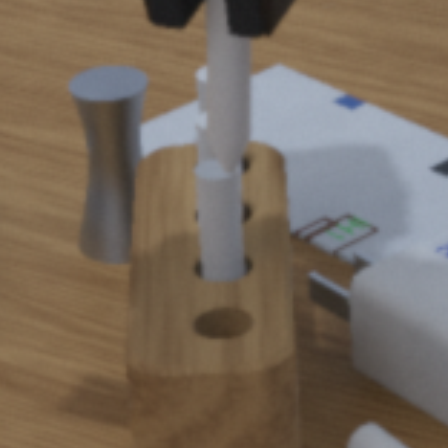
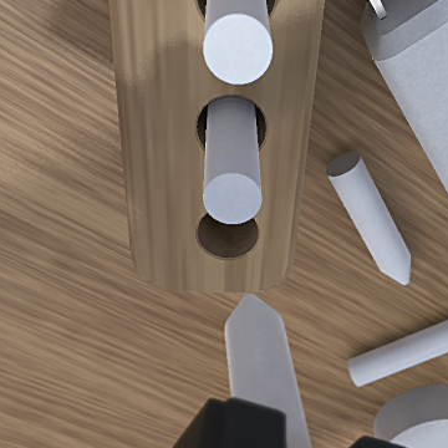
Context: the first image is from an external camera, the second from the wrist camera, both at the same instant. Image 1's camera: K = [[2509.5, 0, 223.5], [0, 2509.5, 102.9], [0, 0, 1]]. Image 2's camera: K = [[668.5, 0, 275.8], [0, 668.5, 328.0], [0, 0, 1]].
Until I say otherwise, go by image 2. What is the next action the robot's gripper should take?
Tilt the held test tube's back end 4 degrees to the left and 6 degrees away from the viewer, pivoting on its tip. Shift the held test tube 3.4 mm to the left and 7.7 mm away from the viewer. Then guide it straight in.

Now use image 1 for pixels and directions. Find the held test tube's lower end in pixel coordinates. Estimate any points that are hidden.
(229, 171)

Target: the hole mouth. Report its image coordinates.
(223, 322)

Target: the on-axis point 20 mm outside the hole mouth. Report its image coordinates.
(216, 231)

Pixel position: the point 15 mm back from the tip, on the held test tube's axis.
(229, 97)

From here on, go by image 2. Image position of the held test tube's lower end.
(249, 299)

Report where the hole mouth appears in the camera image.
(228, 234)

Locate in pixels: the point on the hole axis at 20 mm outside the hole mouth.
(228, 302)

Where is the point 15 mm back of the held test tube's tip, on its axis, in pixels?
(259, 361)

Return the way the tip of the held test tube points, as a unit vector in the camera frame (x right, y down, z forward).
[-0.12, -0.59, 0.80]

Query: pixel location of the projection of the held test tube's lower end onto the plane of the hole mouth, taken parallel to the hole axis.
(245, 199)

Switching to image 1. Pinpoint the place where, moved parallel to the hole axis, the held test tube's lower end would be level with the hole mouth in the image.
(238, 299)

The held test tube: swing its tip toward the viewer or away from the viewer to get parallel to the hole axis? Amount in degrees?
6 degrees away

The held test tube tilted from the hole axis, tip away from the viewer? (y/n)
No
